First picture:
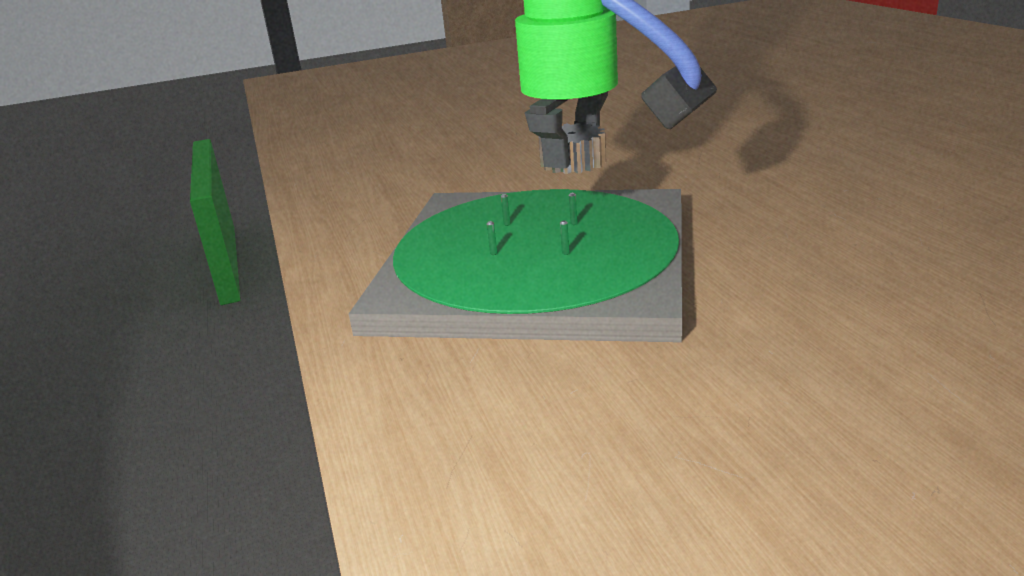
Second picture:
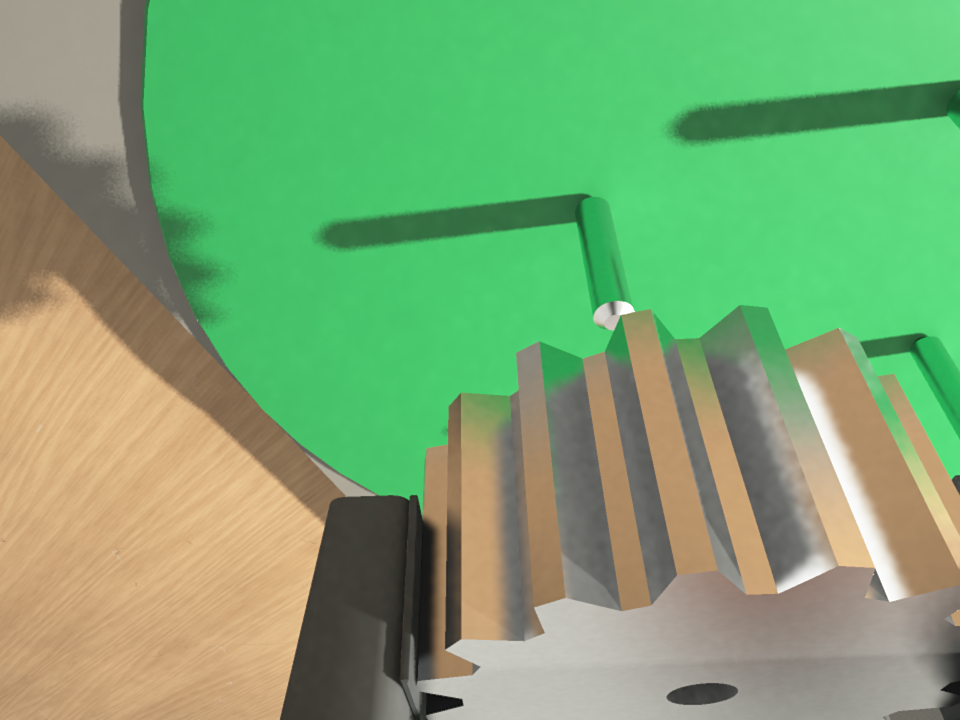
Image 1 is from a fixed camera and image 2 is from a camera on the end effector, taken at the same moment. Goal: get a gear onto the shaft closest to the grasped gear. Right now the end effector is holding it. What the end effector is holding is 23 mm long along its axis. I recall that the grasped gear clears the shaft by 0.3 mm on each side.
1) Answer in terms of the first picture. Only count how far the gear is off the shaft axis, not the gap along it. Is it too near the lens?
Yes
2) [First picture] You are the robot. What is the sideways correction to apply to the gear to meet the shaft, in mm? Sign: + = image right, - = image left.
-2.2 mm
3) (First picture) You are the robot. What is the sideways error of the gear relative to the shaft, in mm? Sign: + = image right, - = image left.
+2.2 mm
